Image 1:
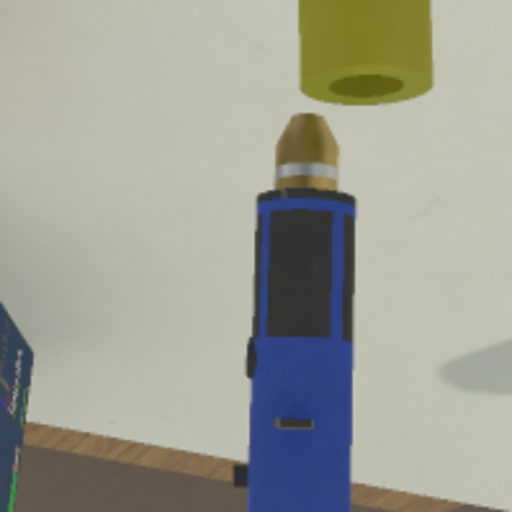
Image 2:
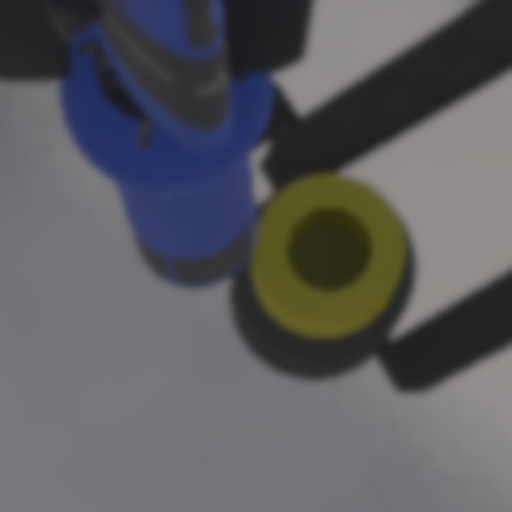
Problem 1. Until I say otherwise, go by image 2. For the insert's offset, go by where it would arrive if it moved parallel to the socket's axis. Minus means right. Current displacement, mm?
9 mm
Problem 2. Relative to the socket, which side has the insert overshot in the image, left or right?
Left
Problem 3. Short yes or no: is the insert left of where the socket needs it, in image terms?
Yes
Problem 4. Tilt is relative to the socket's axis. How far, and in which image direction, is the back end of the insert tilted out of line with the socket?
2° to the left
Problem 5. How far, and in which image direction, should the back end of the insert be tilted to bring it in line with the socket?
2° to the right
